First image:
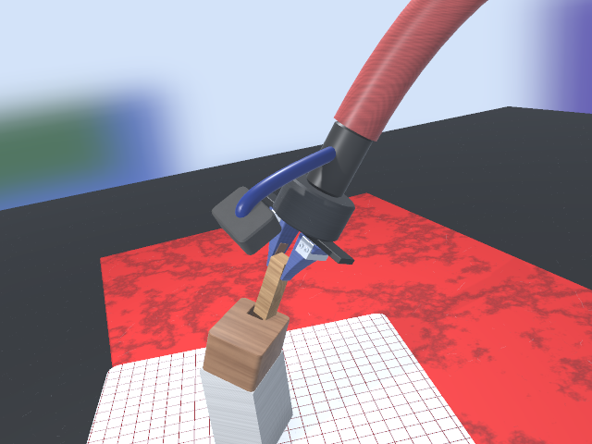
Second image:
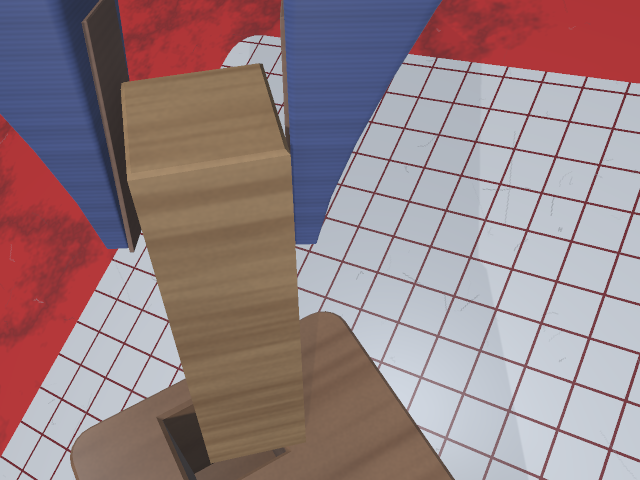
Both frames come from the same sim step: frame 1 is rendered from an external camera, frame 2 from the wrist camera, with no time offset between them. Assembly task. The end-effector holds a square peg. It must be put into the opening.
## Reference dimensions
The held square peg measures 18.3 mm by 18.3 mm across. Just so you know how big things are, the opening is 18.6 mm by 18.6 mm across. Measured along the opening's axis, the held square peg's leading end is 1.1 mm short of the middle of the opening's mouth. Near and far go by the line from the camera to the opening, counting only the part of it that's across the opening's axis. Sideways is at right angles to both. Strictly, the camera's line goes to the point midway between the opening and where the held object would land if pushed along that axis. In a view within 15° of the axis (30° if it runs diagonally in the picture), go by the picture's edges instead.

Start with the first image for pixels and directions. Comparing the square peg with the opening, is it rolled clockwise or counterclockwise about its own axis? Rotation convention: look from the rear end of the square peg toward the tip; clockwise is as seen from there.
Clockwise

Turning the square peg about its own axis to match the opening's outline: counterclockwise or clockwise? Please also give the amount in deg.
Counterclockwise, 16°

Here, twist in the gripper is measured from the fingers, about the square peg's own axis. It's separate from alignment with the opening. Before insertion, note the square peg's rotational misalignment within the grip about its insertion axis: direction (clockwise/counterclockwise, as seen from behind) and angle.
Counterclockwise, 12°

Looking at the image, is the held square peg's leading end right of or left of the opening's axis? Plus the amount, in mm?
Right, 6.8 mm

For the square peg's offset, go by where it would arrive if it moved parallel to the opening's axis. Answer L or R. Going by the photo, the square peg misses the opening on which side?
R

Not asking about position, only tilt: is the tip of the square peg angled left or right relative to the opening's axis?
Left

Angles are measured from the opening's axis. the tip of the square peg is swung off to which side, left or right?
left

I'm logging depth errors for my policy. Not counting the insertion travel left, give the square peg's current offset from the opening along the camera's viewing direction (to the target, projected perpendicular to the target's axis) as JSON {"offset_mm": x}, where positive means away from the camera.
{"offset_mm": -1.4}

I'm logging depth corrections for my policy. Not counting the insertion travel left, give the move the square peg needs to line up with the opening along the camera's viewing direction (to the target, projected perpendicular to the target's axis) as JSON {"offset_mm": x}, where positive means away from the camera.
{"offset_mm": 1.4}
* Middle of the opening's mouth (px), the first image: (258, 312)
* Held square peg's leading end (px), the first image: (264, 313)
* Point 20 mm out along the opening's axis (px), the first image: (261, 297)
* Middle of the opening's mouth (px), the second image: (222, 433)
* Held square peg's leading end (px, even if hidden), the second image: (251, 411)
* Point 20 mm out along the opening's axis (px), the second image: (202, 388)
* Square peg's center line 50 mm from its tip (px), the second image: (222, 246)
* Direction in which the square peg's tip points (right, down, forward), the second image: [0.01, 0.67, 0.75]
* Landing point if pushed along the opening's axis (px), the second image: (252, 413)
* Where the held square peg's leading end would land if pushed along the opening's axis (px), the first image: (264, 314)

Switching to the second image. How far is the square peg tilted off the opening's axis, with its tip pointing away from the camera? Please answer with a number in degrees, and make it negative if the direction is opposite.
-2

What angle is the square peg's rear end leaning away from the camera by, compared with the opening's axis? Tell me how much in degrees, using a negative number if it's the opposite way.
2
